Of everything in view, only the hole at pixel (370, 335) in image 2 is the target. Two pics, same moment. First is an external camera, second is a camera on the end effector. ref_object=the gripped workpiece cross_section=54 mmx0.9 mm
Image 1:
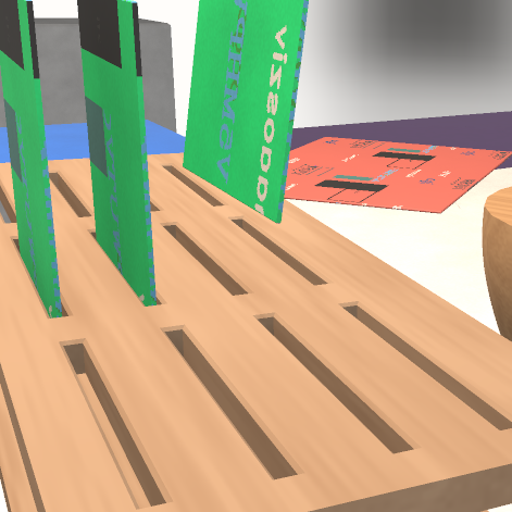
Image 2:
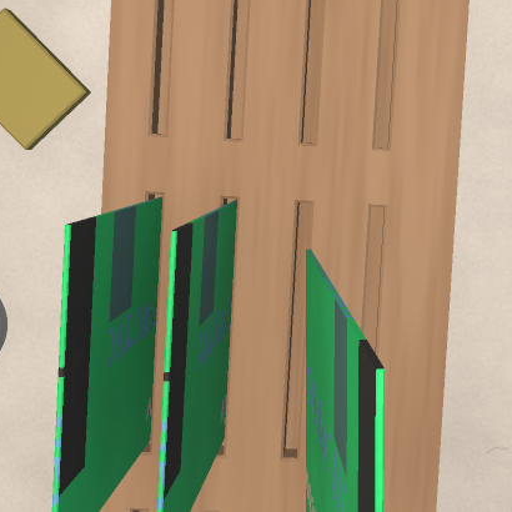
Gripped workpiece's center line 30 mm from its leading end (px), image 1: [243, 39]
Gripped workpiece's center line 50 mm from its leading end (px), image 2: [336, 487]
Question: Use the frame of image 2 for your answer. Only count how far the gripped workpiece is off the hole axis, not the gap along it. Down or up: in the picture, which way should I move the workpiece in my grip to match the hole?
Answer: up
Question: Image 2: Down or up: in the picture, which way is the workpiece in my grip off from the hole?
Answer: down
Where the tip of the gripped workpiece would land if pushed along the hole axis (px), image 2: [312, 363]
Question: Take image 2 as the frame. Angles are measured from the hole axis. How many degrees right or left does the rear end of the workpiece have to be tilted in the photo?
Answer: 9° left.
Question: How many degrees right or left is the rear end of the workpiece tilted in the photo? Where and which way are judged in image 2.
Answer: 9° right.
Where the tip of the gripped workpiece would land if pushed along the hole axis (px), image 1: [229, 260]
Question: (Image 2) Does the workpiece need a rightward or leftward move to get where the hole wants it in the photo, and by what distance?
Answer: Rightward, 12 mm
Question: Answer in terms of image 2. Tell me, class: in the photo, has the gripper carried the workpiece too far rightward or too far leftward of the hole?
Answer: It has carried it too far leftward.
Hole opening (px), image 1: [275, 246]
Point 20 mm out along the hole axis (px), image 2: [370, 360]
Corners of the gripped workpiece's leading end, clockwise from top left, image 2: [306, 255], [310, 255], [310, 507], [305, 508]
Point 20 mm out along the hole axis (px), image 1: [272, 154]
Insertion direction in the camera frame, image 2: [-0.05, -0.05, 1.00]
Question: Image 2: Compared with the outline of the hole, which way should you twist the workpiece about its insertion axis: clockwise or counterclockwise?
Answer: Twist it clockwise.
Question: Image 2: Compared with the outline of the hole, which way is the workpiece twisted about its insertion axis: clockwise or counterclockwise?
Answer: It's twisted counterclockwise.
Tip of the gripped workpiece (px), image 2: [308, 382]
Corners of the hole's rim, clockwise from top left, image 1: [230, 217], [242, 216], [330, 282], [315, 284]
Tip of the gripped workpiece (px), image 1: [226, 192]
